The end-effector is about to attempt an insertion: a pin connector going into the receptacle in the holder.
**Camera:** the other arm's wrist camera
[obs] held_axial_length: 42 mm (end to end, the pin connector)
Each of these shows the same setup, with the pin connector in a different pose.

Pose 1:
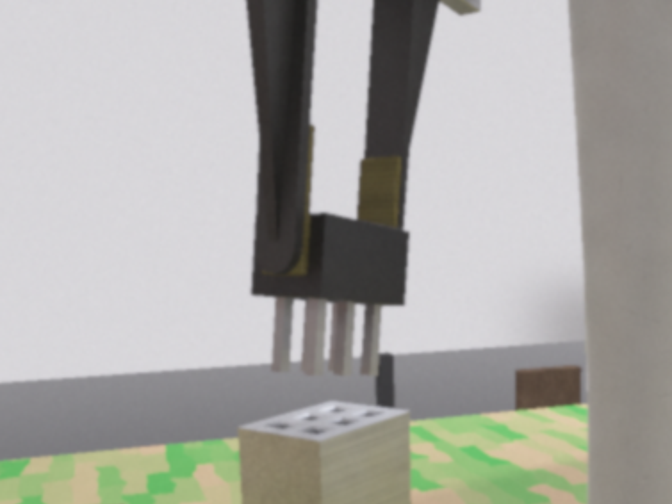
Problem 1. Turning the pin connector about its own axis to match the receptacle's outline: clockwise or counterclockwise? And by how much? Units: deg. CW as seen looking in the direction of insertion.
counterclockwise, 1°
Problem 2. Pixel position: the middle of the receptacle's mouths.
[326, 418]
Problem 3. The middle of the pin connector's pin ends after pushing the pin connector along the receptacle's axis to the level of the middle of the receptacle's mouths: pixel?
[327, 419]

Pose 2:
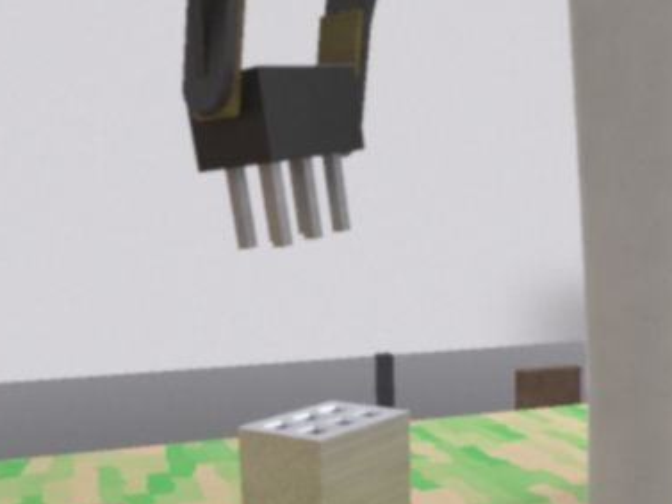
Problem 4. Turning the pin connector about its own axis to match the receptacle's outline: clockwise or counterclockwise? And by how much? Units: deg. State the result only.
0°
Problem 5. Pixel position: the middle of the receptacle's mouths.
[326, 418]
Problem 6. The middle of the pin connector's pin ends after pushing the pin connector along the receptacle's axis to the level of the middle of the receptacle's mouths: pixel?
[303, 426]

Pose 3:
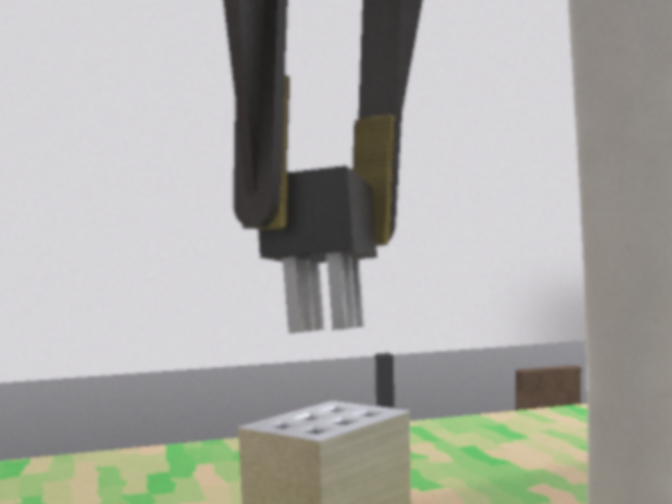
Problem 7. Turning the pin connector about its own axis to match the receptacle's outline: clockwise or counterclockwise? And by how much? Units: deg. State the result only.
clockwise, 26°
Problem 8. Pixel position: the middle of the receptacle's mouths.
[326, 418]
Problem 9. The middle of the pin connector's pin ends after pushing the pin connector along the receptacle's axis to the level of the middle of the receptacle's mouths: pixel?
[331, 416]

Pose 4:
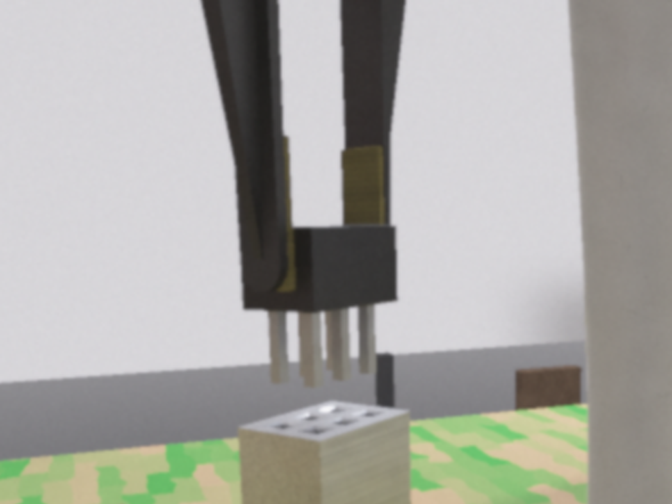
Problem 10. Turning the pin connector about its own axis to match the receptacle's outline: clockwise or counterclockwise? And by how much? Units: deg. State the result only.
0°
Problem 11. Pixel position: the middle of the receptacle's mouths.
[326, 418]
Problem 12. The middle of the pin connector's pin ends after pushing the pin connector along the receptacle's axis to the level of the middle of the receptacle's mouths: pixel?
[326, 418]

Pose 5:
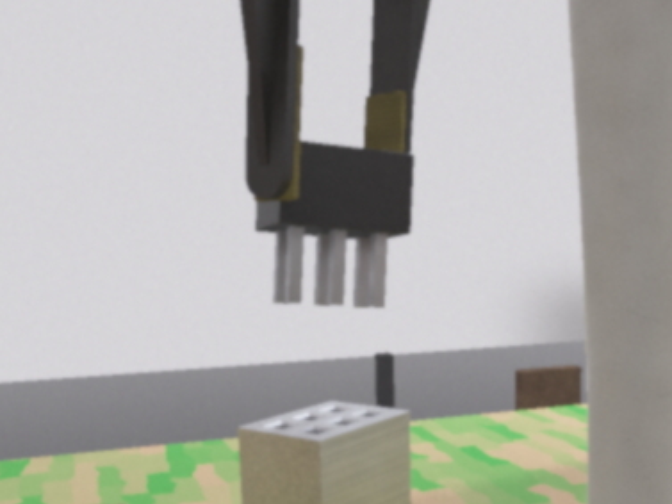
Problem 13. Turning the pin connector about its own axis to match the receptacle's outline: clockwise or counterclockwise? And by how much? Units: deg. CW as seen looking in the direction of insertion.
counterclockwise, 32°
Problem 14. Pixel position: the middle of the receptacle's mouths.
[326, 418]
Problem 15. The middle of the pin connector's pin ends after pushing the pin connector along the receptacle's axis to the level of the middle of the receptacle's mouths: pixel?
[331, 416]

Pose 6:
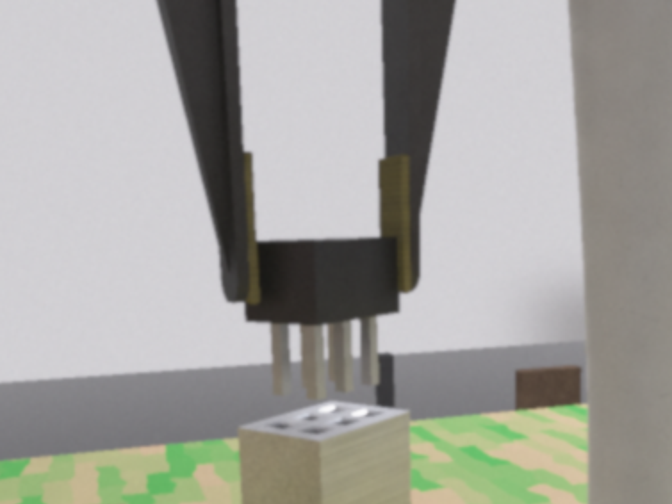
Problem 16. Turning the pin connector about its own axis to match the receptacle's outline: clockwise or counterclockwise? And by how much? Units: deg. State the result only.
0°
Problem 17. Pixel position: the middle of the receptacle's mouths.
[326, 418]
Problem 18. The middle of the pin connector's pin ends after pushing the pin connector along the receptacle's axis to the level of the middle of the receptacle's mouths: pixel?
[328, 419]

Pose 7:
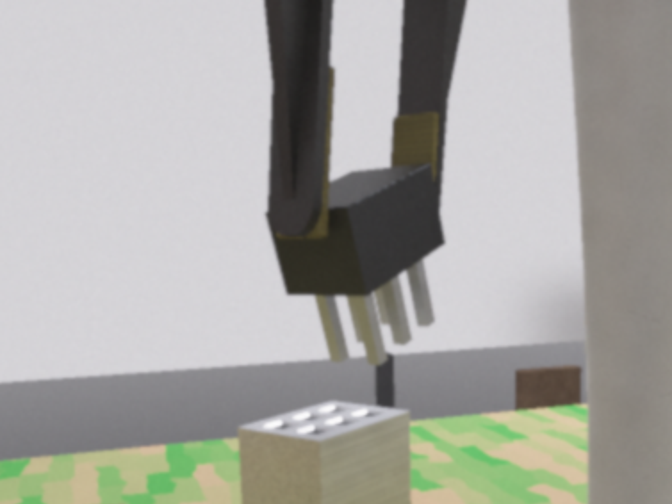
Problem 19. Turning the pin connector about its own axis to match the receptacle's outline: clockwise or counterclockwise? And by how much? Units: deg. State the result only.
0°
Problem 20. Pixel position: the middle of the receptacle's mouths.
[326, 418]
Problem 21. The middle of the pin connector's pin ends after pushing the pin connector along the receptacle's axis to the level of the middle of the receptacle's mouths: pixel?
[386, 425]

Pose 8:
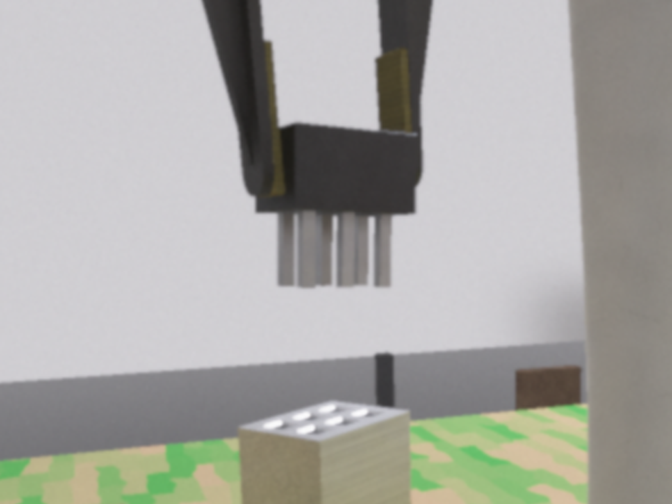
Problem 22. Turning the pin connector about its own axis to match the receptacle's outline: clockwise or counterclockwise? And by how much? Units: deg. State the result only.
counterclockwise, 22°
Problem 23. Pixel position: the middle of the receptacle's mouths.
[326, 418]
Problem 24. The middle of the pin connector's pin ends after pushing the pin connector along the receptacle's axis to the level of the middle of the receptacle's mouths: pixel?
[338, 415]
